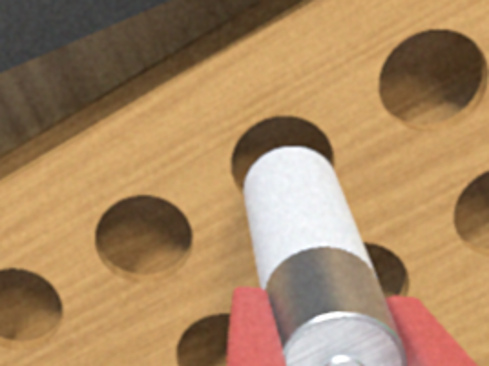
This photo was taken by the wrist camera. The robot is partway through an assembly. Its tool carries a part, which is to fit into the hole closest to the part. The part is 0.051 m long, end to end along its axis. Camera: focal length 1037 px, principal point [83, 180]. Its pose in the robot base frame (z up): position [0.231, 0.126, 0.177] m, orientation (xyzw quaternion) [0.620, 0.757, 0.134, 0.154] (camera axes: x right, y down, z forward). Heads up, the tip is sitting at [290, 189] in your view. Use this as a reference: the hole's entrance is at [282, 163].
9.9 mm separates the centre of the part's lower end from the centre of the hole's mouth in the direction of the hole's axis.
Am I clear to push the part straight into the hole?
Yes. It's lined up and straight, so guide it straight in.
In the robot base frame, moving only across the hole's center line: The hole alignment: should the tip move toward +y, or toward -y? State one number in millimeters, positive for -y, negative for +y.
0.2
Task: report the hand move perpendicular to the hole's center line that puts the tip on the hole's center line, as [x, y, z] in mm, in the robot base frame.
[-0.1, -0.2, 0.0]
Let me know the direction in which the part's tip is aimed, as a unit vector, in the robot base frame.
[0.00, 0.00, -1.00]
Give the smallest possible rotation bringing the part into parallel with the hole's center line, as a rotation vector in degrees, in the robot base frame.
[0, 0, 0]
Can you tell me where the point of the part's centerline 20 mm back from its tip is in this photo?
[306, 247]
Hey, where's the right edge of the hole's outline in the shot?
[333, 149]
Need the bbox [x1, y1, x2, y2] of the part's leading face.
[244, 146, 336, 230]
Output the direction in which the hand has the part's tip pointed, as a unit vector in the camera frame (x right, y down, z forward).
[0.07, -0.39, 0.92]
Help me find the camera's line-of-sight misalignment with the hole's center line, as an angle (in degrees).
23
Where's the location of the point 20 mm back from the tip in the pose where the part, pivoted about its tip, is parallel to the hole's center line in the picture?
[306, 247]
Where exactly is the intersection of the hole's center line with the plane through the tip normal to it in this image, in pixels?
[289, 188]
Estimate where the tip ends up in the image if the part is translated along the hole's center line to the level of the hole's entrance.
[283, 164]
